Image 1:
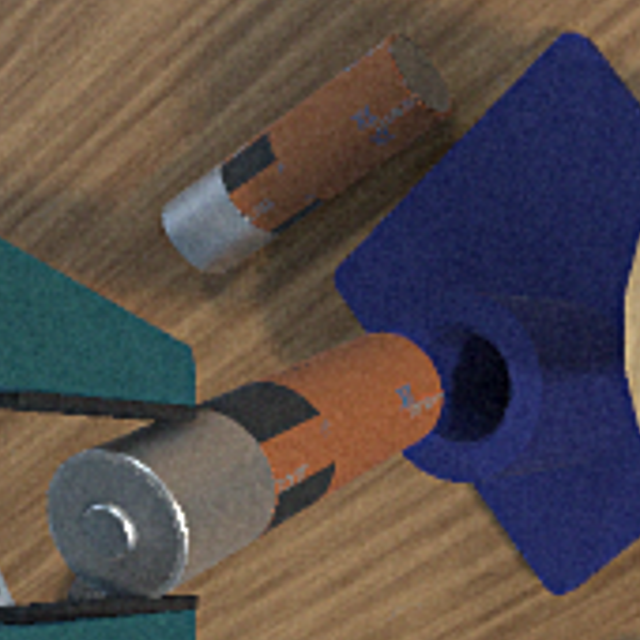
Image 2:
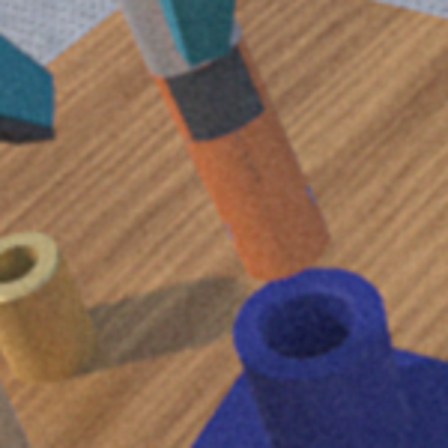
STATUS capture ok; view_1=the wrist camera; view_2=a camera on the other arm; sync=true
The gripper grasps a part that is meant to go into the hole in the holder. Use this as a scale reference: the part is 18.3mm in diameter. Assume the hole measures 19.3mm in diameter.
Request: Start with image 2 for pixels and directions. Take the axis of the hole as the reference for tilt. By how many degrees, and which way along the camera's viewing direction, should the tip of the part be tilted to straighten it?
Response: 11° away from the camera

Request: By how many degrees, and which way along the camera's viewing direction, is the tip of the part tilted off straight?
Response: 11° toward the camera

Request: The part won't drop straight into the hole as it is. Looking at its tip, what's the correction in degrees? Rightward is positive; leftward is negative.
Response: -9°
